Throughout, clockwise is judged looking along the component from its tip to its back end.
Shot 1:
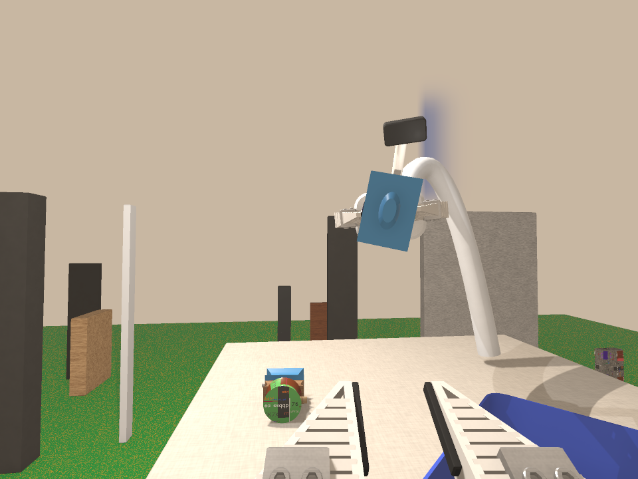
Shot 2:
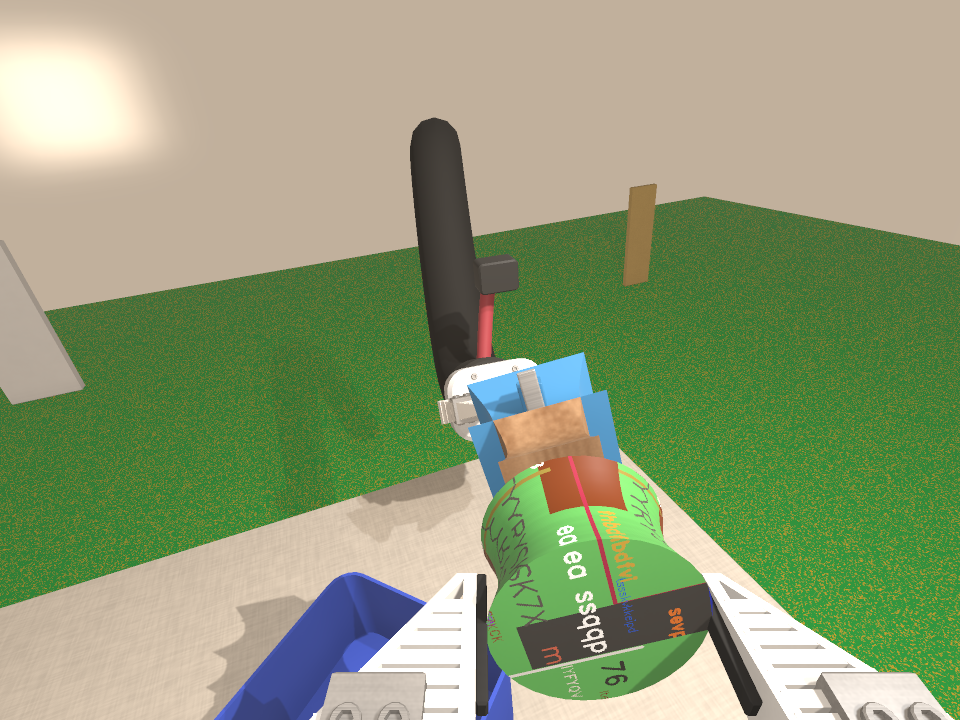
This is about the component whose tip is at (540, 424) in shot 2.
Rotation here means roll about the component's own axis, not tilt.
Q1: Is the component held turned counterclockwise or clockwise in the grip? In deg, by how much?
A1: 16° clockwise
